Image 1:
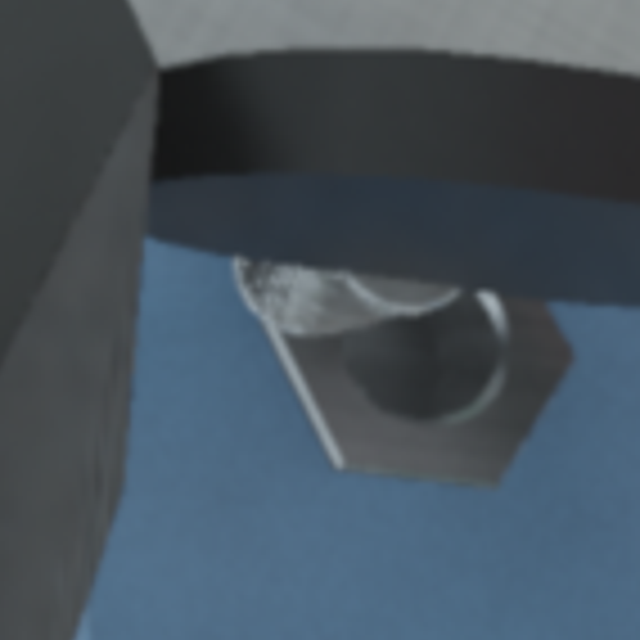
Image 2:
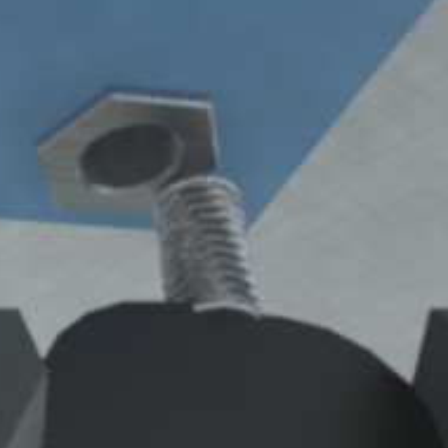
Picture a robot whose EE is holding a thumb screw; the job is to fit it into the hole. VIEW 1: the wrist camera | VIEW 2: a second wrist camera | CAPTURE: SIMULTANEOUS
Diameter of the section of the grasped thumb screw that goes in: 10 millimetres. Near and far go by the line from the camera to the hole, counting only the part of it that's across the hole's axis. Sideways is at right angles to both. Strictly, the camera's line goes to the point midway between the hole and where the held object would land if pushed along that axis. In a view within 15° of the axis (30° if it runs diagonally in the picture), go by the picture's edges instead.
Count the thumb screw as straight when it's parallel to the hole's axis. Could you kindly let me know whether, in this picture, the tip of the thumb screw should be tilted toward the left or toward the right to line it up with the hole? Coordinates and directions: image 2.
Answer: The tip should be tilted toward the left.
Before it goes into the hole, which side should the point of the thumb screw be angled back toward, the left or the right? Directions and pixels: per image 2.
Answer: It should be angled back toward the left.
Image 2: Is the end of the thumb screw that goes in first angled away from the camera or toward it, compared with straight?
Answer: away
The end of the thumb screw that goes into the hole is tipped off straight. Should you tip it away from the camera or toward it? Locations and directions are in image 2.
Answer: toward
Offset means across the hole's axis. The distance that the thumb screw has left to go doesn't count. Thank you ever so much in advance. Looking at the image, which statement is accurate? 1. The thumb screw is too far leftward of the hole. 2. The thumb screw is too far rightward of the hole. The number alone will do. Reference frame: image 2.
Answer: 2
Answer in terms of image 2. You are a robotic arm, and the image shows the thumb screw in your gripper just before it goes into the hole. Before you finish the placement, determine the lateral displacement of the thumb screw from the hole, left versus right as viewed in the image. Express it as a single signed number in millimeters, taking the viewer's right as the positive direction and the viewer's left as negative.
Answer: +6 mm
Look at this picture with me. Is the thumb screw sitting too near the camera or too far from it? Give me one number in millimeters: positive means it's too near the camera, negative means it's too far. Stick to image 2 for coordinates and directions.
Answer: -8 mm
